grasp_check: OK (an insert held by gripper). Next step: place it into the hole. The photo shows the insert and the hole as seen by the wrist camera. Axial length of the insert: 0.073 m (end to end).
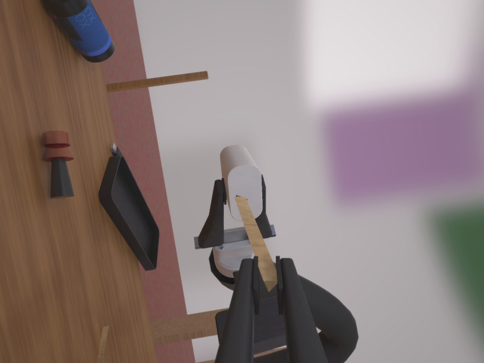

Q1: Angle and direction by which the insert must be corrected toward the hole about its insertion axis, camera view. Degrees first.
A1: 16° clockwise
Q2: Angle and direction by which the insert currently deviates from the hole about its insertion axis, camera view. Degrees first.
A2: 16° counterclockwise
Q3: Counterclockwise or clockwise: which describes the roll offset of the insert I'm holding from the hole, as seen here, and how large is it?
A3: Counterclockwise, 16°.
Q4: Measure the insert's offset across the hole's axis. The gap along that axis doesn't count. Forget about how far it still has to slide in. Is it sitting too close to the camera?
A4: Yes
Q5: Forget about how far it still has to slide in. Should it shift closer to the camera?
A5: No
